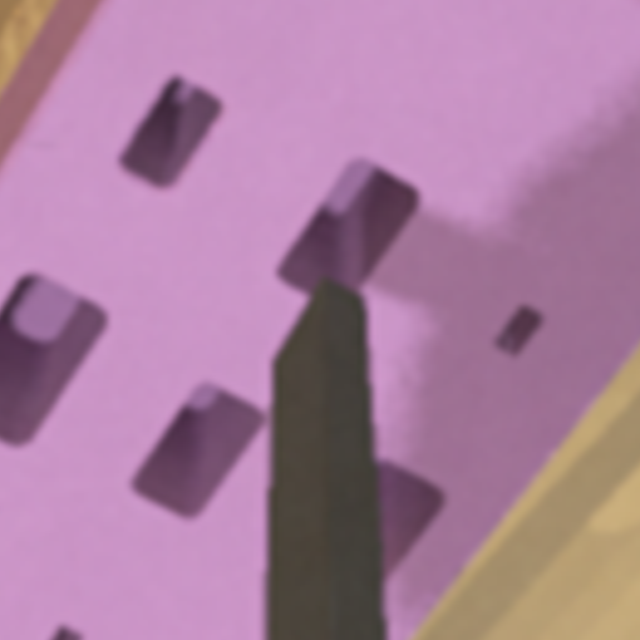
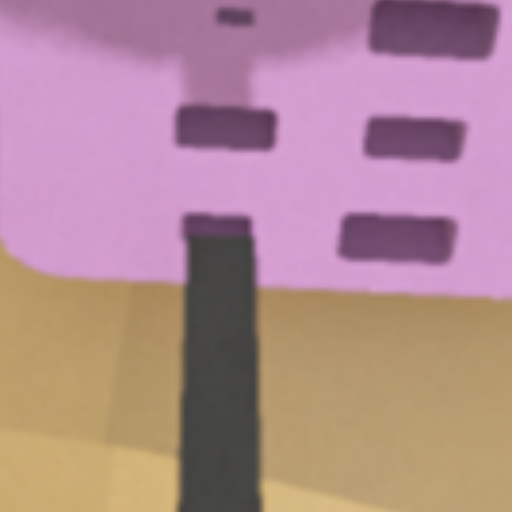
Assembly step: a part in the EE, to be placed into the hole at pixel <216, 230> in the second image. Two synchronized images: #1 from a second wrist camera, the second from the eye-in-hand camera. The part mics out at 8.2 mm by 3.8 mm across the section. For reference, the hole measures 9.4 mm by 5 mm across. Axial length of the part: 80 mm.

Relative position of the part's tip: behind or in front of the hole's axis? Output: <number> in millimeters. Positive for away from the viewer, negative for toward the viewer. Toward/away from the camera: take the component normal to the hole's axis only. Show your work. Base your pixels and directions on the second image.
The second image: tip at [221, 248], hole at [216, 230]
The first image: tip at [318, 330], hole at [170, 135]
Let g be the gap along the axis, d the offset away from the second image's camera, and s the offset to the right in the second image
s ≈ 0.5 mm
In the second image it looks 2.1 mm out along the axis: 0.64 g + 0.77 d = 2.1
In the first image it looks 12.6 mm across the axis (right is positive): -0.95 d - 0.32 s = 12.6
Solving: g = 19.4 mm, d = -13.4 mm
Answer: -13.4
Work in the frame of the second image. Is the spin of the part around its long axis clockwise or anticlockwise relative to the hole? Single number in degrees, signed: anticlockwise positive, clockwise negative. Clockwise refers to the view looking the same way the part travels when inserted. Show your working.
Across its tip, its midline runs from [186, 248] to [256, 248]
Matched to the hole, that would run from [186, 246] to [256, 250]
So it's rolled about 4° anticlockwise
Answer: 4
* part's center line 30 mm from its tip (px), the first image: [322, 580]
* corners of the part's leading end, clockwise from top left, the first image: [322, 274], [369, 297], [315, 385], [268, 363]
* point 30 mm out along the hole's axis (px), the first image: [142, 315]
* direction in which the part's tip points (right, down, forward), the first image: [0.00, -0.40, 0.92]
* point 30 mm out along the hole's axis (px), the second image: [215, 395]
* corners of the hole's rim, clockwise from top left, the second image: [182, 213], [253, 217], [250, 246], [180, 242]
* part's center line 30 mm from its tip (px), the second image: [220, 441]
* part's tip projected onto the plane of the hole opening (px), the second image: [221, 148]
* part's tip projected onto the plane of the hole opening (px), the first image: [317, 213]
